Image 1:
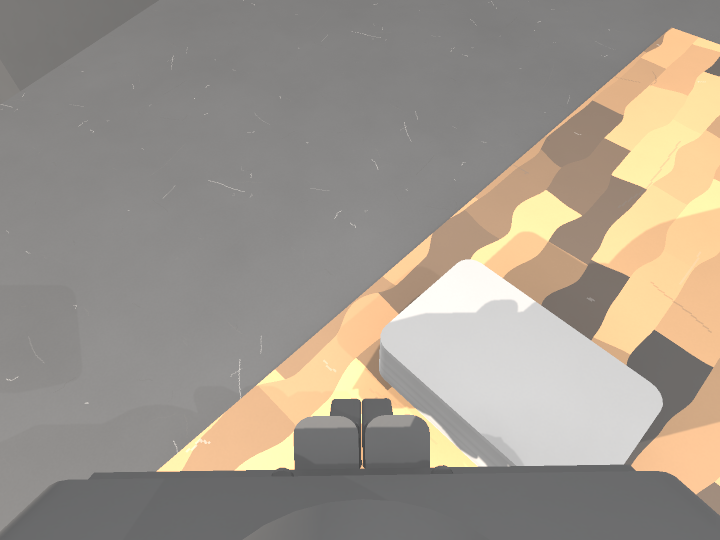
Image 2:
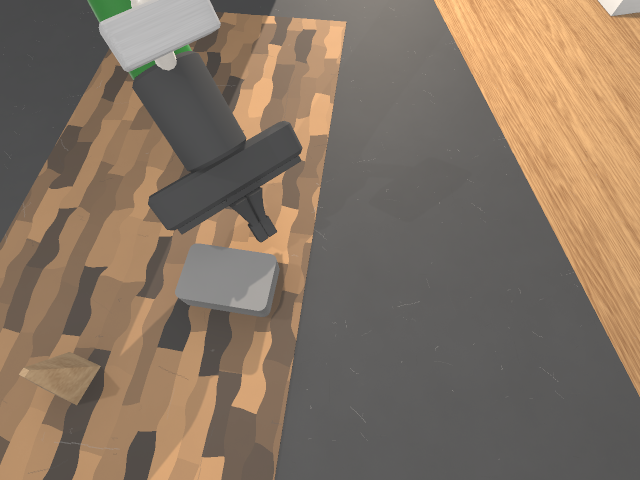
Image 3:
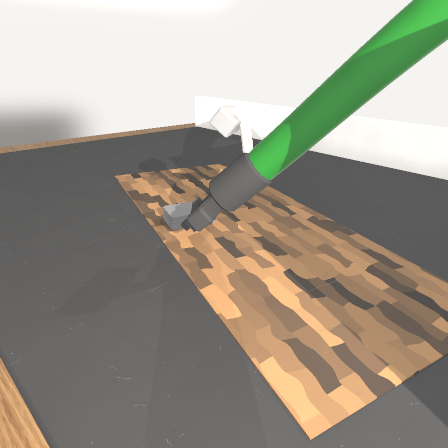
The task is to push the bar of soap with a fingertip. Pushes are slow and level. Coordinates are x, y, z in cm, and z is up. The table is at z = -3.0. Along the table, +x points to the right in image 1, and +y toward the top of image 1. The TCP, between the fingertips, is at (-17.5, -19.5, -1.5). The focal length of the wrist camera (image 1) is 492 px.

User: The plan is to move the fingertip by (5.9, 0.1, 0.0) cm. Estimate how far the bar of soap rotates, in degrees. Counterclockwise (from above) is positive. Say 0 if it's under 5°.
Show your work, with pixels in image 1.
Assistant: The push goes from (361, 419) to (547, 415).
In image 1, it goes mostly right.
The center of mass is at (506, 380). Projected to the push's height, it's at (509, 375).
The push's line passes below the center of mass.
Pushing right, below the center of mass, turns it counterclockwise.
Answer: 28
